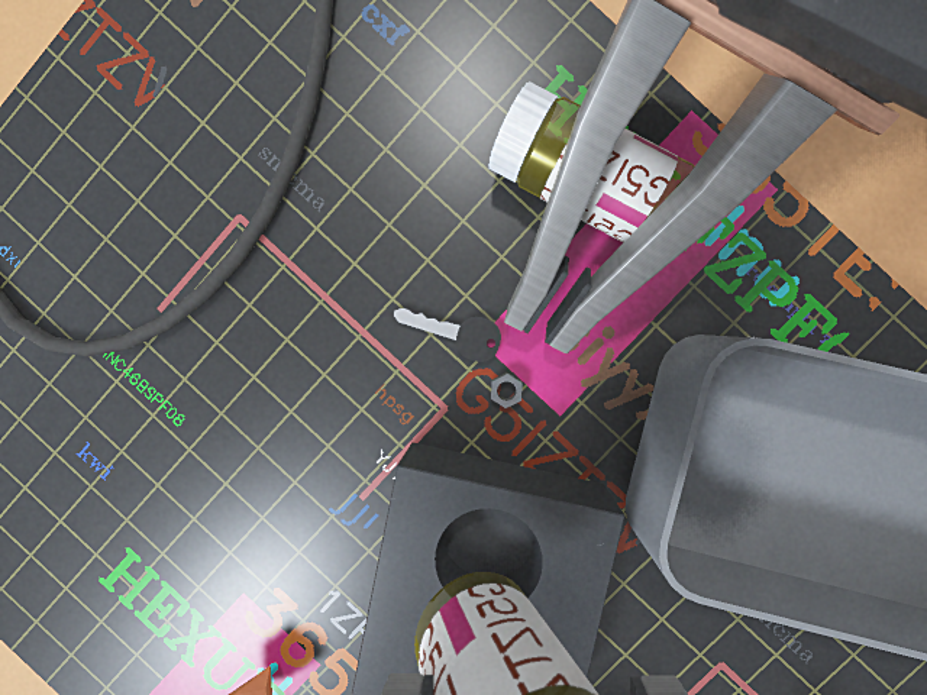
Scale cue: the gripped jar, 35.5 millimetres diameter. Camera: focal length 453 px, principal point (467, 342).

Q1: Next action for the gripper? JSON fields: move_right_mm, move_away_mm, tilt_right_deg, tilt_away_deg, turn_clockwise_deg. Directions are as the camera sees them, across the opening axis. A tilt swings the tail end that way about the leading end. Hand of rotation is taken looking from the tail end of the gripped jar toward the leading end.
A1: {"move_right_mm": 4.3, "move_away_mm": -0.5, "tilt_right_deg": -20, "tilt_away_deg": 2, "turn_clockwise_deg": 0}
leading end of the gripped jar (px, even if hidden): (472, 628)
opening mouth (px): (488, 561)
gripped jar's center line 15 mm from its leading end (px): (490, 664)
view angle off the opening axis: 28°
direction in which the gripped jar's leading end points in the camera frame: [-0.29, -0.03, 0.96]
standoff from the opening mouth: 37 mm
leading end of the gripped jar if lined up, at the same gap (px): (487, 627)
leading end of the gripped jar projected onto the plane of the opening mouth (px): (476, 562)
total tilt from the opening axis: 20°
